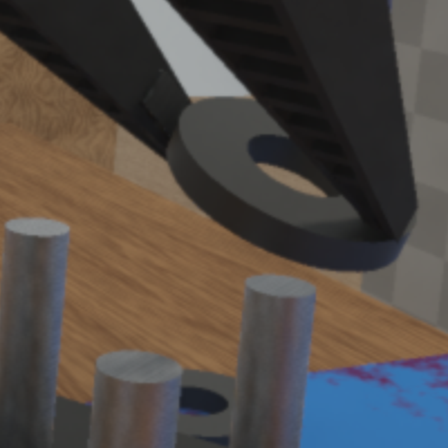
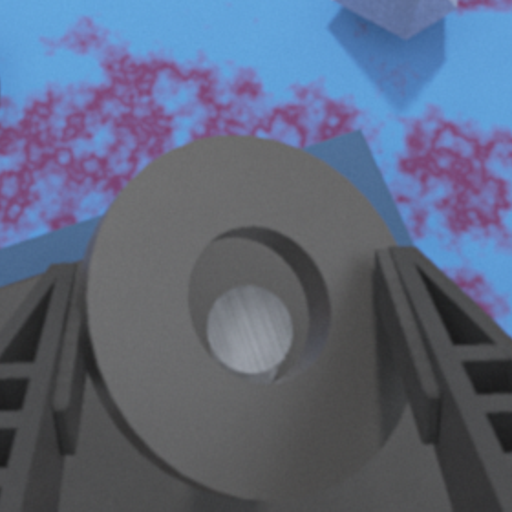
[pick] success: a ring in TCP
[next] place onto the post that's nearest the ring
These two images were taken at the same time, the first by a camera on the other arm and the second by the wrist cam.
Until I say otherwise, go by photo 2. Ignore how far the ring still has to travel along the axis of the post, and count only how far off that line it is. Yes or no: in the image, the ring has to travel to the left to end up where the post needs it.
No
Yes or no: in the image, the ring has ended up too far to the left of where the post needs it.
Yes
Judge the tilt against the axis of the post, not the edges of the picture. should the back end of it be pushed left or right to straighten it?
left
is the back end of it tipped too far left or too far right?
right
